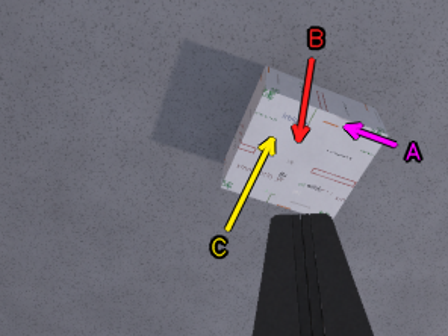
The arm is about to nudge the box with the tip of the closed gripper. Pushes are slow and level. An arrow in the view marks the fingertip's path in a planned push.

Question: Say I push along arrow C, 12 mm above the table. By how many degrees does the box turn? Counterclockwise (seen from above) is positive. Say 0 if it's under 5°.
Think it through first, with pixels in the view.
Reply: The push goes from (227, 228) to (271, 139).
In the view, it goes mostly up.
The center of mass is at (299, 147).
The push's line passes left of the center of mass.
Pushing up, left of the center of mass, turns it clockwise.
Answer: -15
